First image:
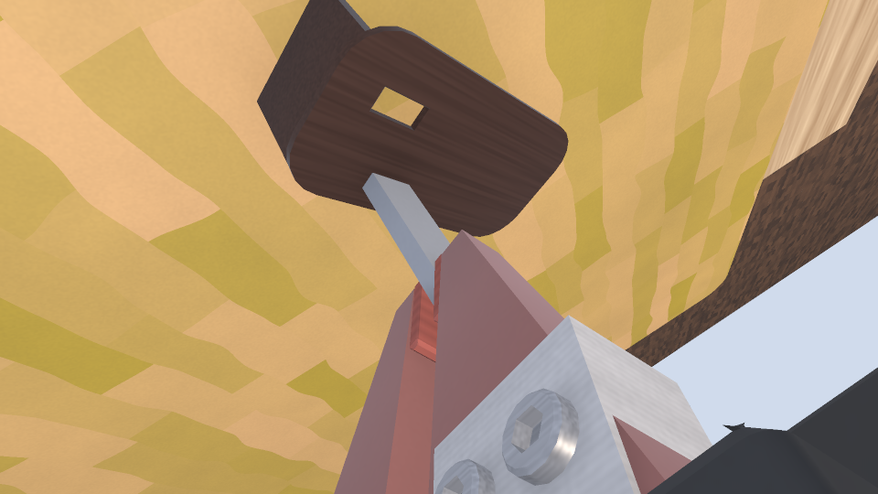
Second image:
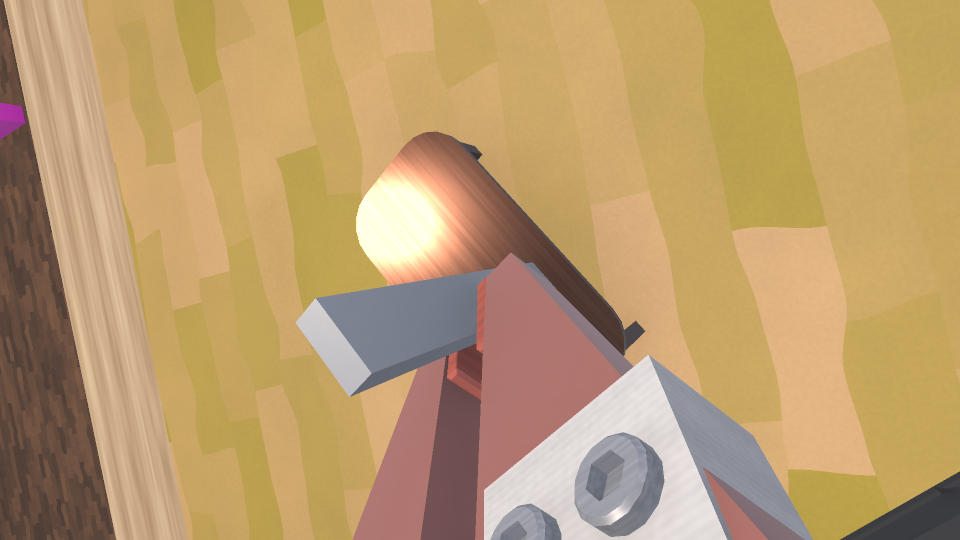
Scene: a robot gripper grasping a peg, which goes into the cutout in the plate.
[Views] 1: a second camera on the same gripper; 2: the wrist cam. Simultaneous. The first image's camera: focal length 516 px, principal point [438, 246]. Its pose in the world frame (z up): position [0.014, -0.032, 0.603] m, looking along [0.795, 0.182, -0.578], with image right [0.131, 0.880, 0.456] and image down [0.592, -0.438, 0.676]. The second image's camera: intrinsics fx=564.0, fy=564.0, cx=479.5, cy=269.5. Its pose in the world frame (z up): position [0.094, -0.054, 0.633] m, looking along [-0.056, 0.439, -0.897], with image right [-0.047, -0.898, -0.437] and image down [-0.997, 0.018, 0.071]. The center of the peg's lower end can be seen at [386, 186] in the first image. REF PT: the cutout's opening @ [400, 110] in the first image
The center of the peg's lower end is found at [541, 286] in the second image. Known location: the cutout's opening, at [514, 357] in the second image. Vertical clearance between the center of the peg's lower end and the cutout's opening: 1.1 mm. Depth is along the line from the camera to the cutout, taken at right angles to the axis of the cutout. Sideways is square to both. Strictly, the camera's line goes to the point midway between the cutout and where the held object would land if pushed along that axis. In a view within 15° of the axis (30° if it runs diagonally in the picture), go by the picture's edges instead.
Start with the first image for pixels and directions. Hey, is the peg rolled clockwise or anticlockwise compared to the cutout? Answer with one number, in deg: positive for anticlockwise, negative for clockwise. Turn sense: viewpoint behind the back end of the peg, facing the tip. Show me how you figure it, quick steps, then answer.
Across its tip, its midline runs from [381, 193] to [391, 178]
Matched to the cutout, that would run from [381, 193] to [391, 178]
So it's rolled about 0°
So: 0
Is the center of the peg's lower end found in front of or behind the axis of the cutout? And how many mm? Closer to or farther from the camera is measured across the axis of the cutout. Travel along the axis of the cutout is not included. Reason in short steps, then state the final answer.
The first image: tip at [386, 186], cutout at [400, 110]
The second image: tip at [541, 286], cutout at [514, 357]
Let g be the gap along the axis, d the offset away from the first image's camera, and s the offset to the right in the first image
s ≈ -10.1 mm
In the first image it looks 9.0 mm out along the axis: 0.65 g + 0.76 d + 0.06 s = 9.0
In the second image it looks -9.0 mm across the axis (down is positive): -0.97 d - 0.23 s = -9.0
Solving: g = 1.1 mm, d = 11.7 mm
So: 11.7 mm behind
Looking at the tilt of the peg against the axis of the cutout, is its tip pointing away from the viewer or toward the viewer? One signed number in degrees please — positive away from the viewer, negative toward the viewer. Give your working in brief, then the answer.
If it were straight, the peg would be seen about 46° from end-on
It's seen about 46° from end-on
Its back end leans 46 - 46 = 0°
So: 0
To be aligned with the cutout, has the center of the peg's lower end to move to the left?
no
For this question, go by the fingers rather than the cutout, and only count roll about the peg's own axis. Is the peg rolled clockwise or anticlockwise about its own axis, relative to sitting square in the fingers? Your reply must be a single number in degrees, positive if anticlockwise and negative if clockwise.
0
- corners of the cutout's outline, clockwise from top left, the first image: [385, 87], [429, 109], [414, 131], [370, 111]
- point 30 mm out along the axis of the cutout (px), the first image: [490, 224]
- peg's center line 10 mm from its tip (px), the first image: [408, 220]
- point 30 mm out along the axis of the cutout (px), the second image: [437, 400]
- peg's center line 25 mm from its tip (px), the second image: [484, 303]
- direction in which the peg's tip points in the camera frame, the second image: [0.44, -0.07, 0.90]
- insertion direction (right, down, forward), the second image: [0.44, -0.07, 0.90]
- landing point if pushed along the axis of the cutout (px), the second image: [544, 286]
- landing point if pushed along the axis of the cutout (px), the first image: [383, 182]
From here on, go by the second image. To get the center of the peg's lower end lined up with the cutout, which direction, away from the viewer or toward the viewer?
away
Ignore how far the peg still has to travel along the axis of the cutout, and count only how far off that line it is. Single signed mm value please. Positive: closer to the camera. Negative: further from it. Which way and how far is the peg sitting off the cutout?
11.5
